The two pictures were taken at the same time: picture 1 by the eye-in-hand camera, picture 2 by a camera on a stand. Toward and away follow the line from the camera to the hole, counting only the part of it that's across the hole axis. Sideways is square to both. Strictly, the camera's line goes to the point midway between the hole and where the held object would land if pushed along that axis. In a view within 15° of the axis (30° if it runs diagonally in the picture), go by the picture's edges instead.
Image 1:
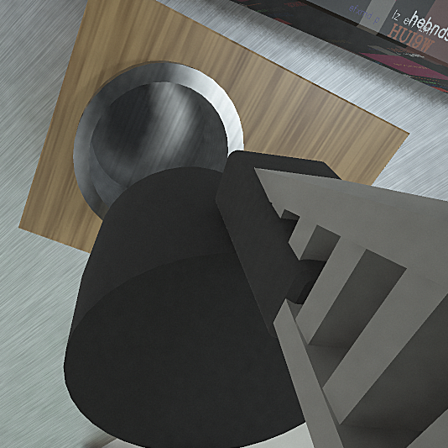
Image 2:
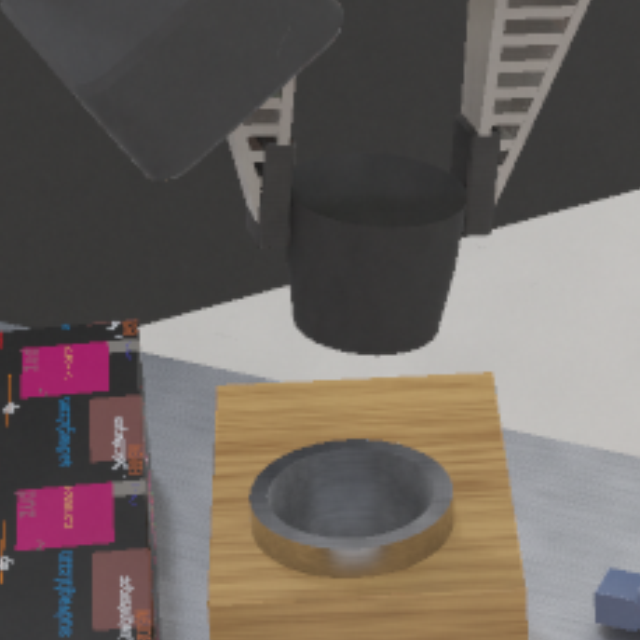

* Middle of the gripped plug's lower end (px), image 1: [180, 247]
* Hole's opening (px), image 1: [158, 160]
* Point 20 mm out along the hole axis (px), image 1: [170, 188]
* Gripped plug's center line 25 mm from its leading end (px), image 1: [207, 366]
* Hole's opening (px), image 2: [350, 492]
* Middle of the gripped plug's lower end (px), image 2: [365, 321]
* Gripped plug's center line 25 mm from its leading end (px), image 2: [376, 195]
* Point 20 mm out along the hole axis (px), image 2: [345, 398]
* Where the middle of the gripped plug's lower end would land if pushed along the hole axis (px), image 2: [374, 485]
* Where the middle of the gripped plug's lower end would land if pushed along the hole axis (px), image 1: [157, 181]
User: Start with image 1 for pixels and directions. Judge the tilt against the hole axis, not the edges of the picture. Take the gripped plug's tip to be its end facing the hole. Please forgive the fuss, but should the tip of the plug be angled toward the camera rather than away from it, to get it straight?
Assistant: No
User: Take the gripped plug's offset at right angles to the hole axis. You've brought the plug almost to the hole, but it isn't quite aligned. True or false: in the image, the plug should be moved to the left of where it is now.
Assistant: False
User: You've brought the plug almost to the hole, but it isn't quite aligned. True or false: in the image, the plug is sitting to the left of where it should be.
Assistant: True
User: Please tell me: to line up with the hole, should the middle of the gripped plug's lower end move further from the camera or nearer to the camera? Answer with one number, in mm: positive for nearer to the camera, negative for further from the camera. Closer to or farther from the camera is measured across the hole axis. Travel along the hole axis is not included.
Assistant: +4.4
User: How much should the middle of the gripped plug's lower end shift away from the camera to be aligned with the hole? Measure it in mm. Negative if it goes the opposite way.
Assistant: -4.4
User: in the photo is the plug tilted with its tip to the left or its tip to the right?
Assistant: right
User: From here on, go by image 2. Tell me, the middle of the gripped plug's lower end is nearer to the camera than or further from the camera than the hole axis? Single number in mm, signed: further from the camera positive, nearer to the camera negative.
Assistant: +1.9
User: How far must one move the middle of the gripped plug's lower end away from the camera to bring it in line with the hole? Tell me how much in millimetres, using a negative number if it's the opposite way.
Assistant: -1.9
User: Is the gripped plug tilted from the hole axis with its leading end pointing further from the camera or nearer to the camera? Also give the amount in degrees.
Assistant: Nearer, 1.6°
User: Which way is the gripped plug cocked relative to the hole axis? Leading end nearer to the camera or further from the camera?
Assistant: Nearer
